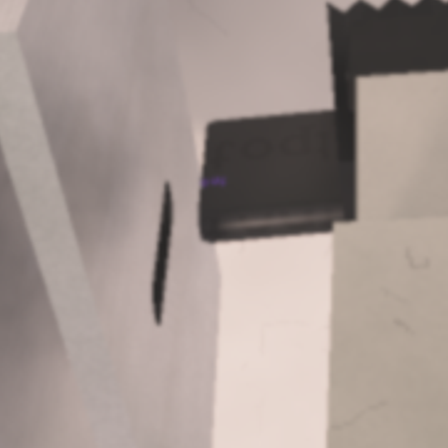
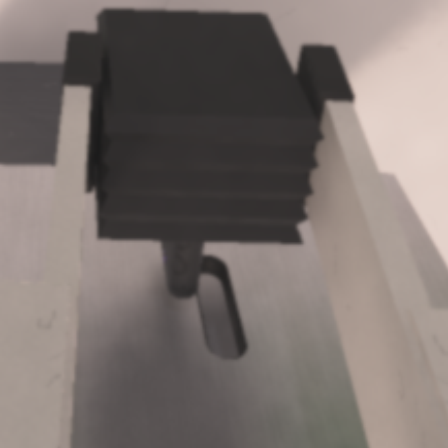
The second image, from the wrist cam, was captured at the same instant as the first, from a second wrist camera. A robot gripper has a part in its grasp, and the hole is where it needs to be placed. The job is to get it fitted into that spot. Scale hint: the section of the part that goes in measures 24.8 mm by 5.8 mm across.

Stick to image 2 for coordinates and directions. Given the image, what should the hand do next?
Move the part 0.9 cm right and 0.3 cm towards the camera. Then push it straight in.
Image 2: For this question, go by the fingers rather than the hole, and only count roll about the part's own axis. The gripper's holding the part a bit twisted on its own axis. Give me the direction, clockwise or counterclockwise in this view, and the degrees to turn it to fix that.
Clockwise, 3°
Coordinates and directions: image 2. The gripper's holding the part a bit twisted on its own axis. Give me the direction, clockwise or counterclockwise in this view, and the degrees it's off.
Counterclockwise, 3°
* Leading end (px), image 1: (204, 179)
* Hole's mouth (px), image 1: (163, 249)
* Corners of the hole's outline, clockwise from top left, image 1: (166, 177), (173, 207), (159, 329), (151, 298)
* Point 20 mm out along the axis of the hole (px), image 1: (296, 236)
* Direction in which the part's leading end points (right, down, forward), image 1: [-0.99, 0.10, 0.04]
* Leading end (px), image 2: (176, 253)
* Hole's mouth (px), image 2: (217, 303)
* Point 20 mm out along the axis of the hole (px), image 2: (229, 221)
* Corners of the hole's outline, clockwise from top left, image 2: (191, 257), (221, 258), (246, 355), (212, 355)
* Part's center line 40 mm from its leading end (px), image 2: (196, 78)
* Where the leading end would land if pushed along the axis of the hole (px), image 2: (172, 281)
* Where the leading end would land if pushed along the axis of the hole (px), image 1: (157, 183)
